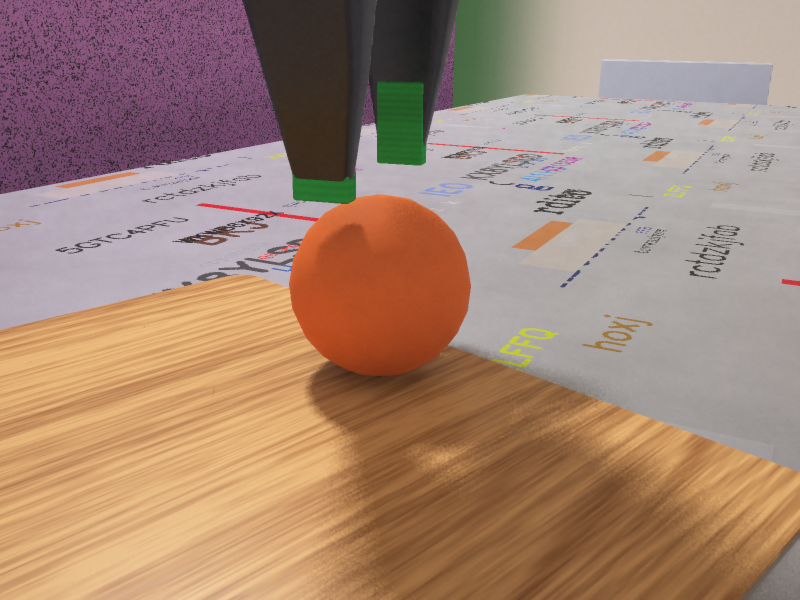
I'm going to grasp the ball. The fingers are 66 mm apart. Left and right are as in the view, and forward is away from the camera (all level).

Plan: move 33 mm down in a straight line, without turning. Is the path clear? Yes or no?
No
